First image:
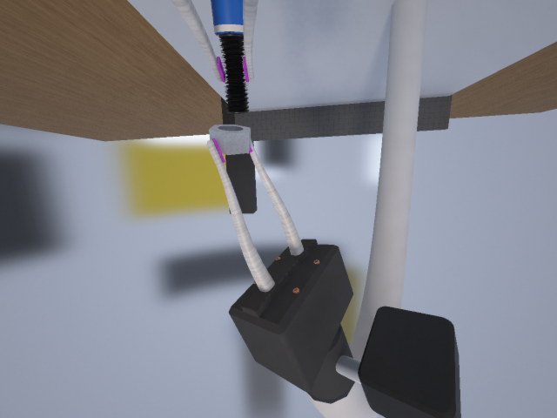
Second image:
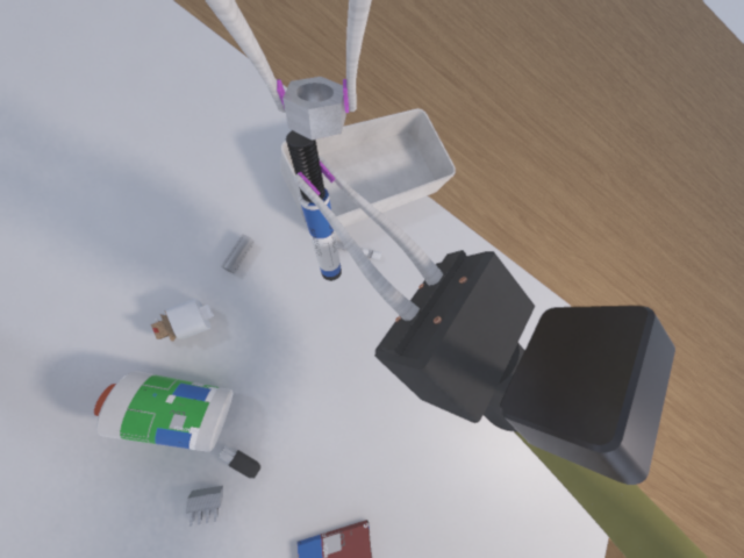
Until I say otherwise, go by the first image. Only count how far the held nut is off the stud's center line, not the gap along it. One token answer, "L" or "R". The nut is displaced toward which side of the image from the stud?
L

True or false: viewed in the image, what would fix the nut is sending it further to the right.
True

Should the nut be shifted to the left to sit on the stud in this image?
No

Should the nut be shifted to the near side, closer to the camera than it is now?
No

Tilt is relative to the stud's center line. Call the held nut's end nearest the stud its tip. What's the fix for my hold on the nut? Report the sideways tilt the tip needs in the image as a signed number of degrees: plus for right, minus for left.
-4.4°

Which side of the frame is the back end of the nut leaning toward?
Left
